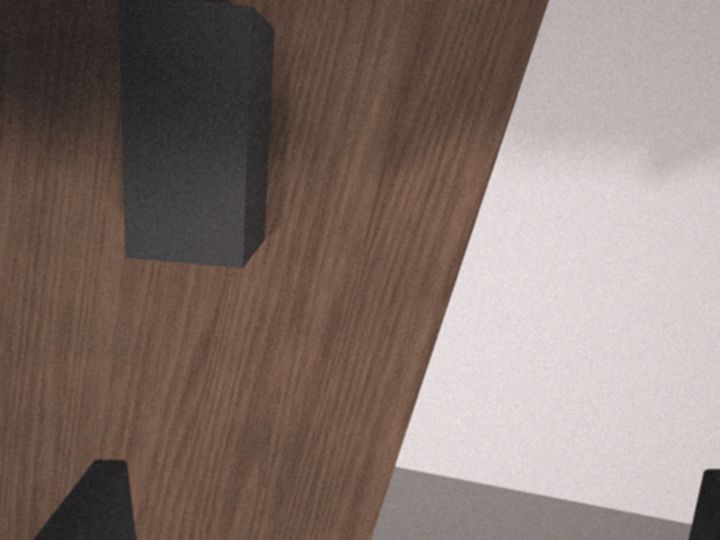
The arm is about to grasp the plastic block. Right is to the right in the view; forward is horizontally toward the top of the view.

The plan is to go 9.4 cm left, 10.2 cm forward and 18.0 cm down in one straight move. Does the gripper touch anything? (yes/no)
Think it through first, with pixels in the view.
Path of the gripper's tip: (413, 507) to (169, 30)
Height above the table: 22.3 cm to 4.4 cm
Nothing is in the way.
Answer: no
